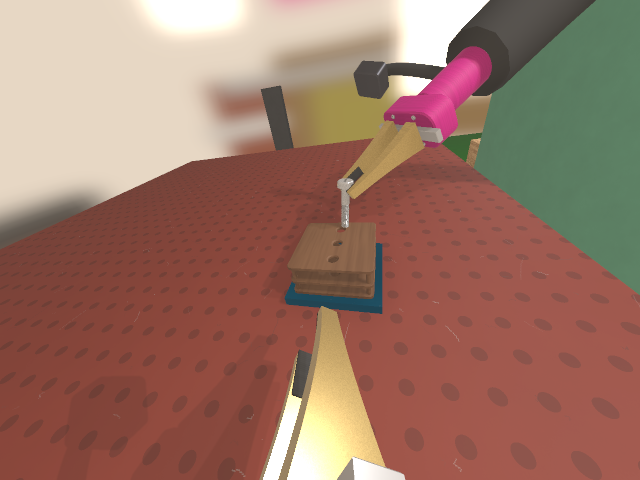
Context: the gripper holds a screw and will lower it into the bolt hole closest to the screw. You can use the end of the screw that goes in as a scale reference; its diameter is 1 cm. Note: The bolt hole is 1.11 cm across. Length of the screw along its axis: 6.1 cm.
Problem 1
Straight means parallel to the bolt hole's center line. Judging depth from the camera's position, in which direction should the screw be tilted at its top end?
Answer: Toward the camera's position
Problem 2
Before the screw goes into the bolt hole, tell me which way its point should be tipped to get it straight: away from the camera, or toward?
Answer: Away
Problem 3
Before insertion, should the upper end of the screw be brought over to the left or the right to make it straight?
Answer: left
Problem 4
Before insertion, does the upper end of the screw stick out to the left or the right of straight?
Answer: right
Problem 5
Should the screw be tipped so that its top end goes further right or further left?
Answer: left
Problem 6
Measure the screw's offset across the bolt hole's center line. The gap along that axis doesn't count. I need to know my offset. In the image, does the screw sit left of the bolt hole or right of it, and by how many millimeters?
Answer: Right of it, 6.3 mm
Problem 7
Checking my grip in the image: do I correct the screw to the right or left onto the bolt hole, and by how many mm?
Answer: Left, 6.3 mm
